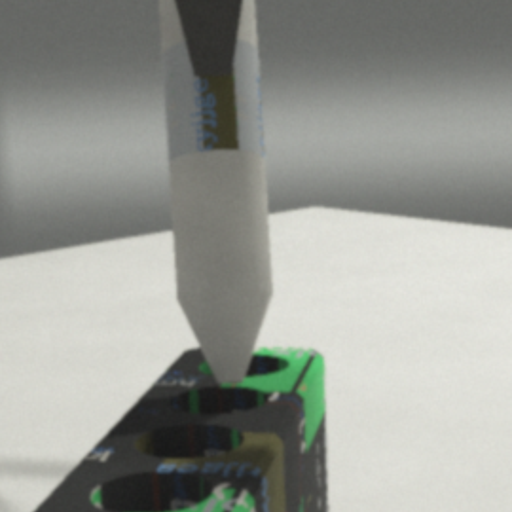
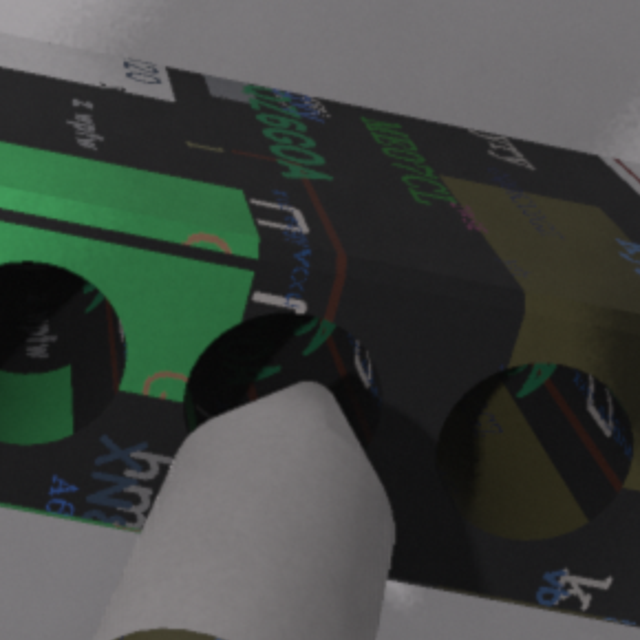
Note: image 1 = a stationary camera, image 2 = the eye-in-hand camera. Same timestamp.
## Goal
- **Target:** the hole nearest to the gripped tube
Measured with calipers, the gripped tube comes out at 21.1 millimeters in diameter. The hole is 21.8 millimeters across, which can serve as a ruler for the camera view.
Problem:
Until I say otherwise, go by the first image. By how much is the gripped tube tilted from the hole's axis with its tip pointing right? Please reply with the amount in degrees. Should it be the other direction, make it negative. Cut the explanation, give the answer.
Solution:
0.7
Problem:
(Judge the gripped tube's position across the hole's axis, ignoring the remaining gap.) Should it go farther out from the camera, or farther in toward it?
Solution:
Farther out from the camera, 2.3 mm.
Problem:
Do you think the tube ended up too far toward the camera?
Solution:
Yes
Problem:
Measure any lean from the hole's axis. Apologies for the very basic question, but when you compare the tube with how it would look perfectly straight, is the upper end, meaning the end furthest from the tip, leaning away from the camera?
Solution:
Yes
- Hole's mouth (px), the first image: (219, 399)
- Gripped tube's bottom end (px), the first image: (230, 383)
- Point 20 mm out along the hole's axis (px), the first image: (215, 310)
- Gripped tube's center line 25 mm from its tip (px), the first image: (223, 269)
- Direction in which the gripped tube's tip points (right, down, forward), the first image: [0.06, 1.00, -0.07]
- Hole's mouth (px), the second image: (282, 403)
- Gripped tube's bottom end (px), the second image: (311, 404)
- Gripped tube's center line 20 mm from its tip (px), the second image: (275, 519)
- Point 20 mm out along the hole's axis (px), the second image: (319, 520)
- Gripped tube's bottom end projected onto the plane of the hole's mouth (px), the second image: (304, 383)
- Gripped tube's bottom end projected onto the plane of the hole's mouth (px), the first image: (231, 401)
